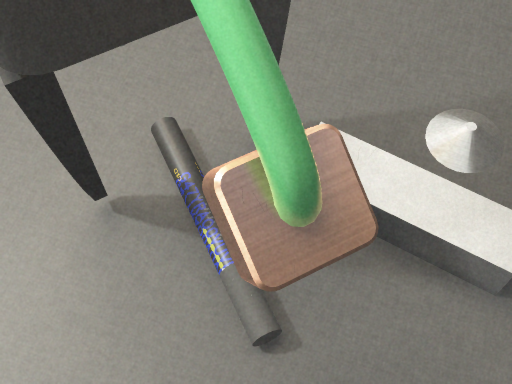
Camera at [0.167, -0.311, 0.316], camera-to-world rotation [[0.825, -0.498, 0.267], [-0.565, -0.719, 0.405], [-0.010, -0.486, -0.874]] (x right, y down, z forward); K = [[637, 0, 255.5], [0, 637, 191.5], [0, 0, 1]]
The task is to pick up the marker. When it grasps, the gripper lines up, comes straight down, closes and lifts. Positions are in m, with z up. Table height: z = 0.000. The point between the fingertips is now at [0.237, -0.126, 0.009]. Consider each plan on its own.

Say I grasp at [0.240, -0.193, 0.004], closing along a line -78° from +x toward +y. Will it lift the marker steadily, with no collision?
No.

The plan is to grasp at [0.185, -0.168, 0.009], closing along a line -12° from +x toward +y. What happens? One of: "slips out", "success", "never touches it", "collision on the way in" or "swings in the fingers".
collision on the way in

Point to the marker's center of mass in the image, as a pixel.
[211, 223]
